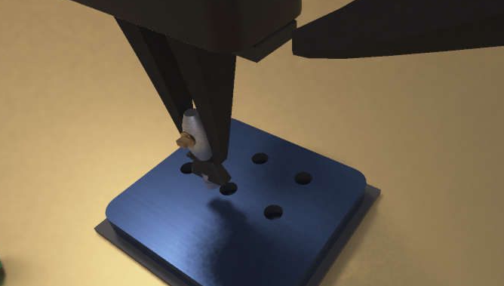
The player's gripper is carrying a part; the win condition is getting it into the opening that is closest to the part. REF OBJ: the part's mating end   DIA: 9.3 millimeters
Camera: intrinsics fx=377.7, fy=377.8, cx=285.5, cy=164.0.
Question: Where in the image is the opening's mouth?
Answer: [228, 188]
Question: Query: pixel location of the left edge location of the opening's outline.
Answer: [219, 190]
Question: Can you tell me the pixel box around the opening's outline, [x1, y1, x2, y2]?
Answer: [219, 182, 237, 195]
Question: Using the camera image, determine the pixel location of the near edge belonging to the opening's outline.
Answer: [230, 195]
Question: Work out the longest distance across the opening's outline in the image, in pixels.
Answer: 18 px
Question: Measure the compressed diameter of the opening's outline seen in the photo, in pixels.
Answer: 13 px
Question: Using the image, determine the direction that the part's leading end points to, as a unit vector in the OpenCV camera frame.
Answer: [0.10, 0.74, 0.67]
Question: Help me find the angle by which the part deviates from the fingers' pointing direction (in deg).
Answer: 5.5°
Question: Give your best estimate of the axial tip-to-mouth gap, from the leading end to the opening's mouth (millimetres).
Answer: 12.2 mm
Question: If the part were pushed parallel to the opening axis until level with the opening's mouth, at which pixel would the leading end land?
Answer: [217, 198]
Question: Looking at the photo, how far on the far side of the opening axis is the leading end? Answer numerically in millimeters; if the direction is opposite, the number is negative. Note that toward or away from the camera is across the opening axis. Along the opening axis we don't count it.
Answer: -5.2
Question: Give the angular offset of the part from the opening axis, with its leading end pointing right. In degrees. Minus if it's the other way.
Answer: 2.5
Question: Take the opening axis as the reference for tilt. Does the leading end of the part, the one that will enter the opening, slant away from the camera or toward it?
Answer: toward
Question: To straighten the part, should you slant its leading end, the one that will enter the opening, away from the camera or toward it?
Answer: away
